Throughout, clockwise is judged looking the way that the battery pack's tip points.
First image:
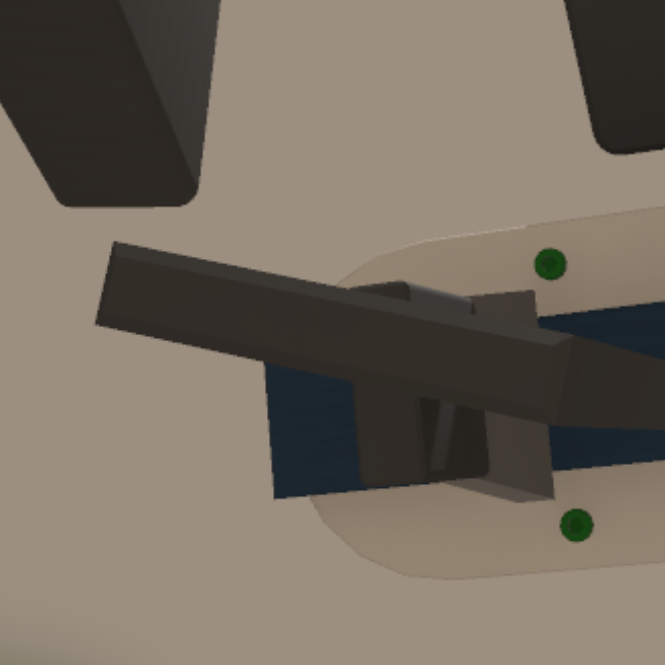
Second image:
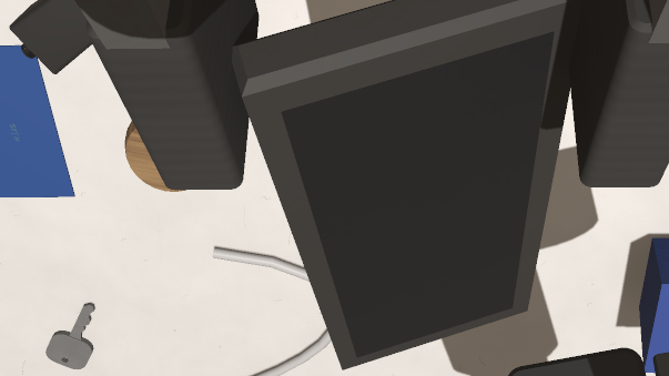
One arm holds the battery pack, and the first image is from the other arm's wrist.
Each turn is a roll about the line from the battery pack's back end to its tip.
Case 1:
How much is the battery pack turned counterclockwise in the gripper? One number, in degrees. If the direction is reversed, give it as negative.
18

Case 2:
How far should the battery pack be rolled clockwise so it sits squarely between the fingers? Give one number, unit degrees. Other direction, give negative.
18
